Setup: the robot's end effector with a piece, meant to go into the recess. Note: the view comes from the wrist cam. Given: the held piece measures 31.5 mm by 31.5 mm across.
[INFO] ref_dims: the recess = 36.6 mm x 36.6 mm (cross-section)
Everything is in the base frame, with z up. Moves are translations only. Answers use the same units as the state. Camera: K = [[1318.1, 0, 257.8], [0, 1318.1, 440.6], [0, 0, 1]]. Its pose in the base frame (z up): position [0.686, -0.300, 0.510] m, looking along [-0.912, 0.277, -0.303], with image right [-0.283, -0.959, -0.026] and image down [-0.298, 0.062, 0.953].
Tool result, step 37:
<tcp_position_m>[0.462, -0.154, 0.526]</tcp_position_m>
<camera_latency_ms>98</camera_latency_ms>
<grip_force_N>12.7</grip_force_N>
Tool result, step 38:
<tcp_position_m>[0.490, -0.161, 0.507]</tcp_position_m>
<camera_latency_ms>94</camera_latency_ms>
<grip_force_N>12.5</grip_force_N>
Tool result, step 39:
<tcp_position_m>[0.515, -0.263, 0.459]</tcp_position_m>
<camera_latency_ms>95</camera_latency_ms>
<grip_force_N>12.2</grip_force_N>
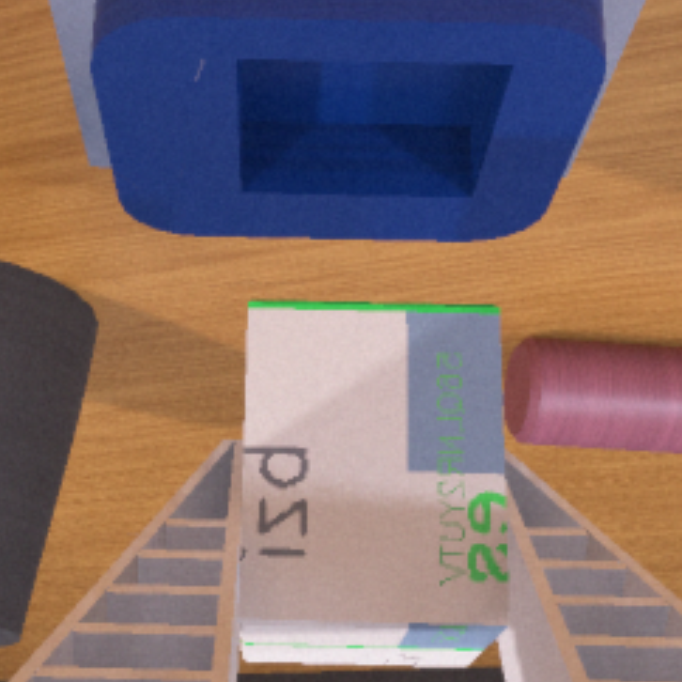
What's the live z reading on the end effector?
0.459

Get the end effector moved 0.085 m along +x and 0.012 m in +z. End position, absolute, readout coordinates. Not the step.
[0.600, -0.263, 0.471]

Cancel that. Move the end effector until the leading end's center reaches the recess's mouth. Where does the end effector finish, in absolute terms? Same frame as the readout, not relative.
[0.515, -0.263, 0.426]
